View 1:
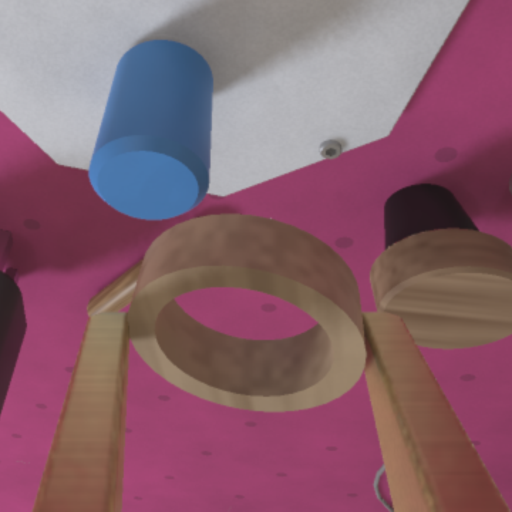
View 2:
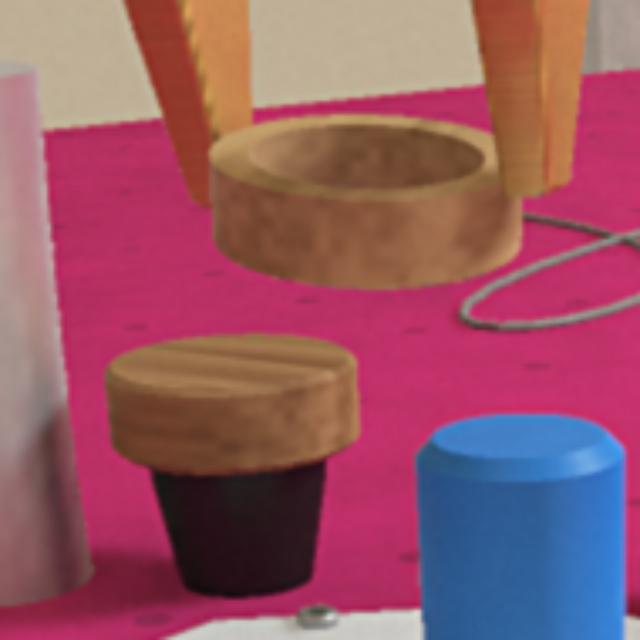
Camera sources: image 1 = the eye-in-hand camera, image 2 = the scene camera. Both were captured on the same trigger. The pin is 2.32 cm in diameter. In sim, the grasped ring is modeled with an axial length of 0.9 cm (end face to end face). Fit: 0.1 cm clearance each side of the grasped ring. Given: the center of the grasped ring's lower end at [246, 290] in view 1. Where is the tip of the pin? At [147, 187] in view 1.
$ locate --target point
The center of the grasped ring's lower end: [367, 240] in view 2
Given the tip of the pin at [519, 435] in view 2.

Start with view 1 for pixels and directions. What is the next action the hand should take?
Swing the grasped ring's rear end 6° right and 5° to the far side, pivoting on its leading end. Shift the grasped ring 18 mm left and 1 mm to the far side. Then guide it straight on.
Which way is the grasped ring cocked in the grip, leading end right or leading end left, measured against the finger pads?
right
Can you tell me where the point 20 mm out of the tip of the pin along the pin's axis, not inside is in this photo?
[132, 284]
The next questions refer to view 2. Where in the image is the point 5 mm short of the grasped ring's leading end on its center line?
[367, 194]
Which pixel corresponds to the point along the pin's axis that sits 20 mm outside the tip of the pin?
[514, 249]
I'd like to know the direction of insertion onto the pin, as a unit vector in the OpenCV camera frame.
[0.02, 0.91, 0.42]
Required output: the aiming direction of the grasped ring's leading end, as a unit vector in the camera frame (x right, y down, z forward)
[-0.04, 0.84, 0.53]
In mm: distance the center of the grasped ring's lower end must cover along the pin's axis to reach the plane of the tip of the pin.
20 mm
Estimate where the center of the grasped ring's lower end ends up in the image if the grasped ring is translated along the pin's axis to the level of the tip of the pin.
[377, 420]
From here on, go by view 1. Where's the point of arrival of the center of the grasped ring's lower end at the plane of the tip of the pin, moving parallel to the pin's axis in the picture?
[243, 191]
